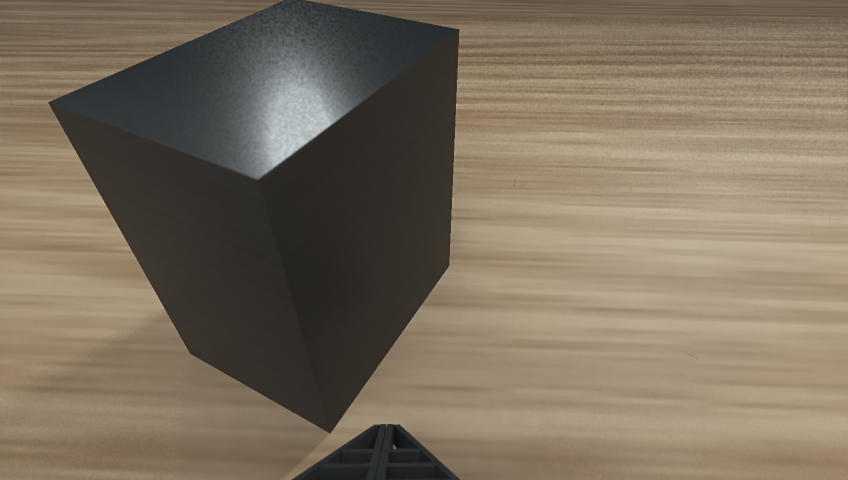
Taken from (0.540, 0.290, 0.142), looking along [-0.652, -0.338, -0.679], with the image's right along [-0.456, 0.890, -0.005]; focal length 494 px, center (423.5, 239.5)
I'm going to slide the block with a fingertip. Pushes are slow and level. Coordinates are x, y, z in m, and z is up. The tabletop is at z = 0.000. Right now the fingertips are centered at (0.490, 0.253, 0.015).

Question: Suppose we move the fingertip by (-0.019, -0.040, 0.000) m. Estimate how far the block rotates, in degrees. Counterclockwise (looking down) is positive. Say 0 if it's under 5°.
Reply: -20
